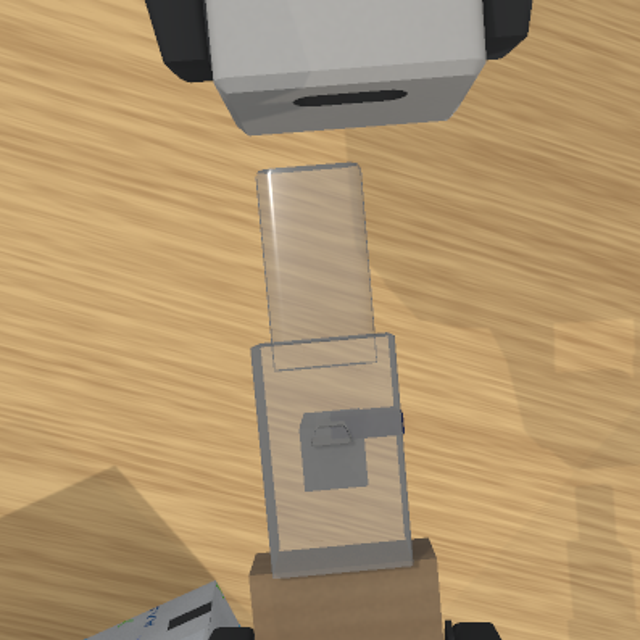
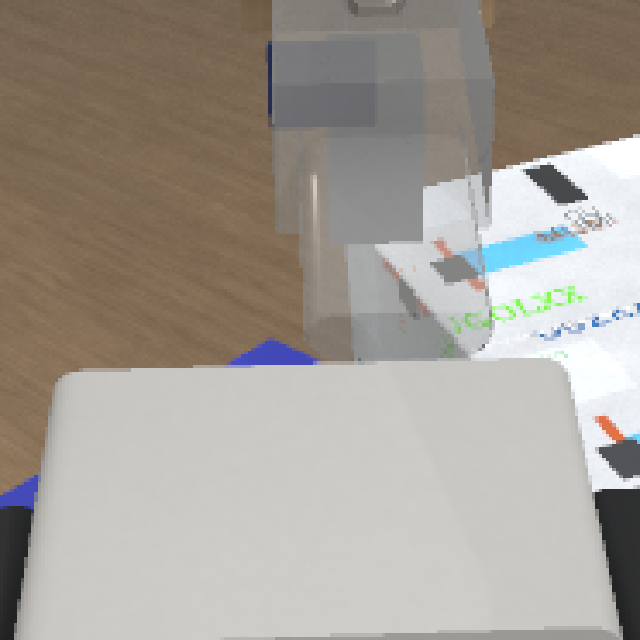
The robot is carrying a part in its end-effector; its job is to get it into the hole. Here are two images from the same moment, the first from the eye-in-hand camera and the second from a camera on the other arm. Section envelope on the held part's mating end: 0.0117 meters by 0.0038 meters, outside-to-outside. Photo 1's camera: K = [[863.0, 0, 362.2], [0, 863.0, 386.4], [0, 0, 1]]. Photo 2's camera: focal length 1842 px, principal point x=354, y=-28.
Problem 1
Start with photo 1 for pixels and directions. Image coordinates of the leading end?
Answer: x=307, y=168
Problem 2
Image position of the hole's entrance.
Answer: x=350, y=98
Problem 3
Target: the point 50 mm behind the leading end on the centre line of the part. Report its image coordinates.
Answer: x=347, y=608
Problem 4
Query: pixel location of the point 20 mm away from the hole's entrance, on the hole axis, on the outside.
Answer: x=365, y=278
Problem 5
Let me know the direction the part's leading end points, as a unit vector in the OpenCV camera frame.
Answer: [-0.09, -0.99, -0.09]
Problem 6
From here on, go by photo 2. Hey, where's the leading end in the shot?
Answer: x=399, y=336
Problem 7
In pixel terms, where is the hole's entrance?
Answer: x=313, y=450
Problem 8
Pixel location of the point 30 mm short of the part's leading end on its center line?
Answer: x=375, y=74
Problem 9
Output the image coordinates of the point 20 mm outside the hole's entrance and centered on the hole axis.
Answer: x=309, y=239
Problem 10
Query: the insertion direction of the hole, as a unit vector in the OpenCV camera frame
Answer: [0.04, 0.48, -0.88]
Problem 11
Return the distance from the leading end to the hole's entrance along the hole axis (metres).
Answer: 0.0075 m
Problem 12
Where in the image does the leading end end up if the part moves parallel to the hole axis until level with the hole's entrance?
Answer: x=406, y=422
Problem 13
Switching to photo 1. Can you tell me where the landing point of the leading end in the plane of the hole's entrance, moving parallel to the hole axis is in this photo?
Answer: x=301, y=97
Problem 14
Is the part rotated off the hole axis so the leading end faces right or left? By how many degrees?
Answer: 0 deg
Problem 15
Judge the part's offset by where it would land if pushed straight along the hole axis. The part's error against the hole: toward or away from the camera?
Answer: Toward
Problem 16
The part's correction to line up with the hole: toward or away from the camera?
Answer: Away
